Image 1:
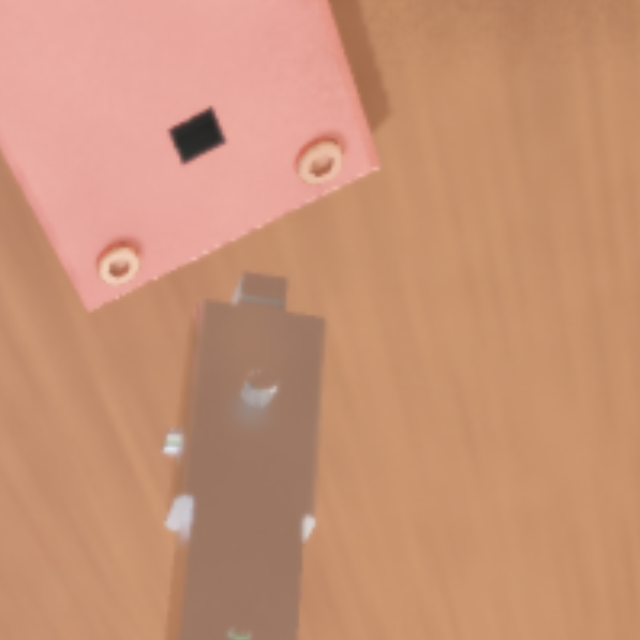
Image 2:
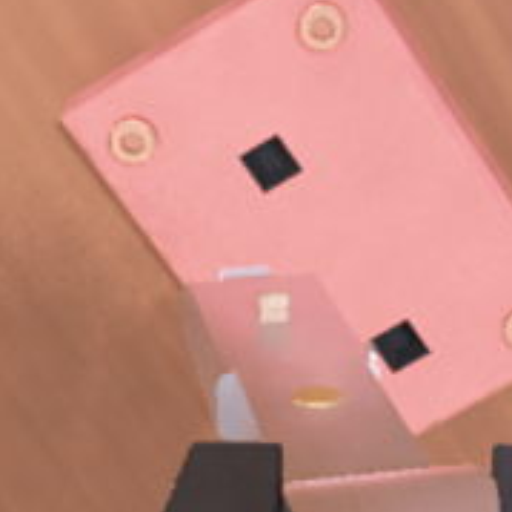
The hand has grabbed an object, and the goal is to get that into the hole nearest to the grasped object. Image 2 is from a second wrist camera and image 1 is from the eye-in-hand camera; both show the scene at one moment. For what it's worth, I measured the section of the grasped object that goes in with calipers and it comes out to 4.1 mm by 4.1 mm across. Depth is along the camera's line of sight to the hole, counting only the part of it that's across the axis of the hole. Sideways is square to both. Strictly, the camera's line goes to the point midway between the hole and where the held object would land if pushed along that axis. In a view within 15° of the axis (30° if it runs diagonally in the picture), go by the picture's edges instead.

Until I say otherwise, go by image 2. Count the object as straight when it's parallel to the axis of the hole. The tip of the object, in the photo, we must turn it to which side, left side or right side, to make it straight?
right
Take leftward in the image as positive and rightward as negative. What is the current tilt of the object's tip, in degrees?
11°
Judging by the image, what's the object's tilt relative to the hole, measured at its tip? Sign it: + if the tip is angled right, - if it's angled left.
-11°
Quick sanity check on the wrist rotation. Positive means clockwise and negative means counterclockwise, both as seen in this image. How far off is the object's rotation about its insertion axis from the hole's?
33°
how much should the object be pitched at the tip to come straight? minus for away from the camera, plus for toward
+13°
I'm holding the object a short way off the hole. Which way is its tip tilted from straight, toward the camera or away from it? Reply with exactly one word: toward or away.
away
